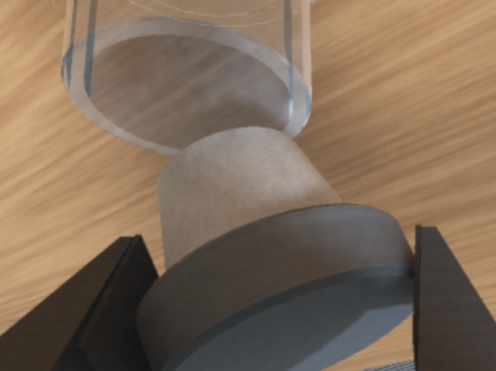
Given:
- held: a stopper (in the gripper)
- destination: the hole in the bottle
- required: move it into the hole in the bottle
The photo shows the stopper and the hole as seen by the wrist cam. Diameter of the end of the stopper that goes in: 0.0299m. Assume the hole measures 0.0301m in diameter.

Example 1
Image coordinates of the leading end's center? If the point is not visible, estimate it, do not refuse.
[230, 174]

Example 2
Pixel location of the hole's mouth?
[193, 101]

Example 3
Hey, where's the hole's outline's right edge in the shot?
[292, 113]

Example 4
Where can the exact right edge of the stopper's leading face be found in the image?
[298, 160]

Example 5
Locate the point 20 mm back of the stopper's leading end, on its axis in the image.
[276, 280]

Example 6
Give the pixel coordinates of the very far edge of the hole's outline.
[194, 151]

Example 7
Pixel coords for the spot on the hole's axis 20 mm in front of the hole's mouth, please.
[189, 220]

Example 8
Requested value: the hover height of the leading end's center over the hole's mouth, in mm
9

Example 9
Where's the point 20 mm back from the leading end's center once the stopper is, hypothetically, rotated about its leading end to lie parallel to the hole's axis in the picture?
[229, 291]

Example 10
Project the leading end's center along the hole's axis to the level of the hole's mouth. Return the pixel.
[231, 126]

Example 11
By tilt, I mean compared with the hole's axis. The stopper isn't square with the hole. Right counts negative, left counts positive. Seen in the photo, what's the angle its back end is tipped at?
-20.1°

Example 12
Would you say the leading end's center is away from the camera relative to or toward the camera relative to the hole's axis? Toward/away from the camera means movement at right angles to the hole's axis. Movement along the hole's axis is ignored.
away

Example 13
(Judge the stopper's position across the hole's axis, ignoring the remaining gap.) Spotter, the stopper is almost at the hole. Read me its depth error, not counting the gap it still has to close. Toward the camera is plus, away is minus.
-6 mm
